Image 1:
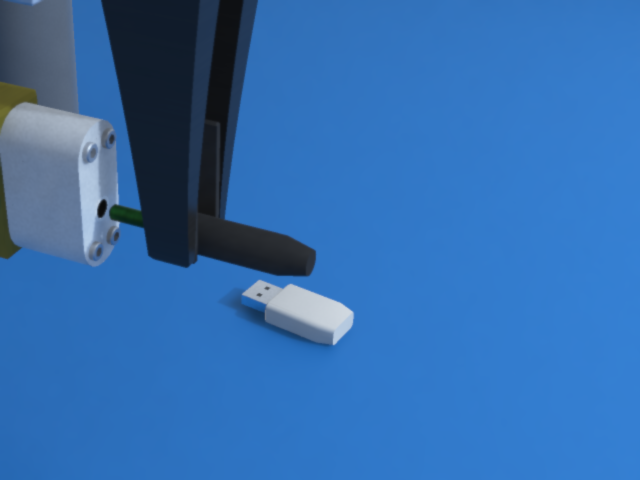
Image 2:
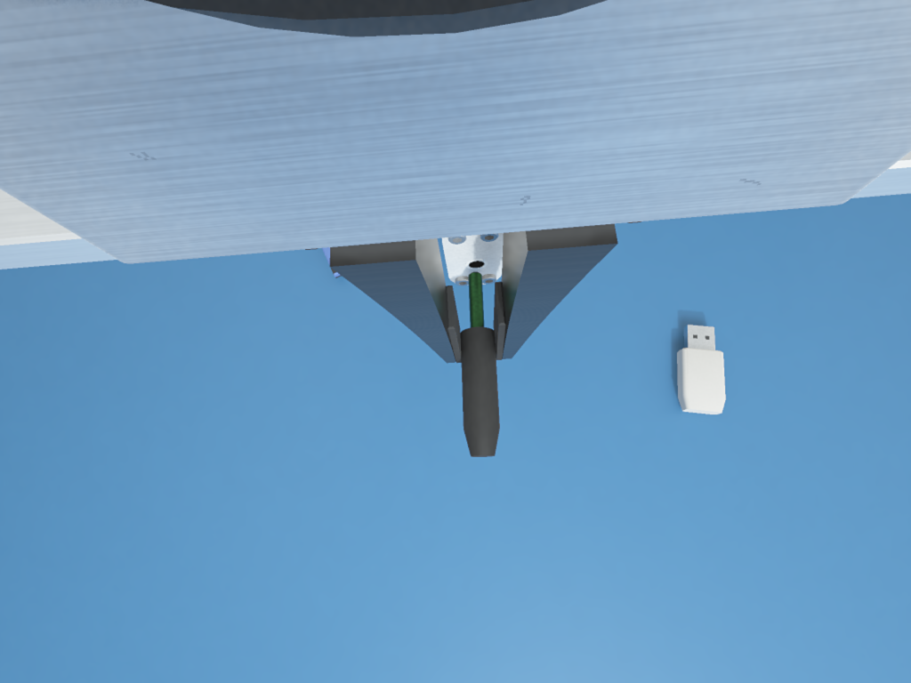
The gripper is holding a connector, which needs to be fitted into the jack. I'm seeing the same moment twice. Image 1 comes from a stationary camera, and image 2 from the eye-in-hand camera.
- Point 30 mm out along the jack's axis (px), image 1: (215, 237)
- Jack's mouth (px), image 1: (101, 208)
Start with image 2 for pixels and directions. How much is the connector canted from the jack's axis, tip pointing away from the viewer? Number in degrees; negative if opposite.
1
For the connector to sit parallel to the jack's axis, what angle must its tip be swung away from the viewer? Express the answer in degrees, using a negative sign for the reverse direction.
-1
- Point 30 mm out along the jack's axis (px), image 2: (484, 363)
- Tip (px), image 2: (475, 273)
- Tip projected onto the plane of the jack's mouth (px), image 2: (474, 264)
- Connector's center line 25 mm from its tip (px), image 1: (205, 235)
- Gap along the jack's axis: 3.1 mm
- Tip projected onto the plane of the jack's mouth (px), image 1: (100, 208)
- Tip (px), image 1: (112, 211)
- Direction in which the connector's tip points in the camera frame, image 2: [-0.03, -0.95, 0.31]
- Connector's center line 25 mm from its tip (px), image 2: (478, 356)
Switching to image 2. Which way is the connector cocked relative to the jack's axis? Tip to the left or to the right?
Right
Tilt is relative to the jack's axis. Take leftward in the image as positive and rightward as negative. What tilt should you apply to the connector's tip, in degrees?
2°
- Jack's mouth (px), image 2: (476, 264)
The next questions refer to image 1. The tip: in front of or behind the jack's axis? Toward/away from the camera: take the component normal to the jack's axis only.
In front
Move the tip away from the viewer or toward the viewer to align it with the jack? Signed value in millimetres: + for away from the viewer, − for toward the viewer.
0.7
